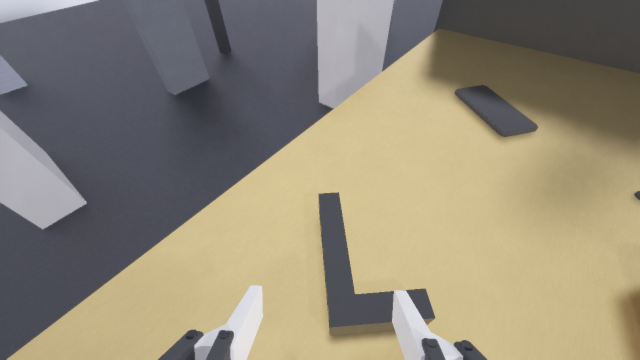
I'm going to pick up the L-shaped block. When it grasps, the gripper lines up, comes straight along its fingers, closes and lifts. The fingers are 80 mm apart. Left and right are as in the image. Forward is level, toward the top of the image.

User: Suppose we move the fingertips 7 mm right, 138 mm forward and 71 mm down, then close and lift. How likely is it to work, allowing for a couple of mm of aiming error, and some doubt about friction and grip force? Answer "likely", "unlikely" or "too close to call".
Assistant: too close to call
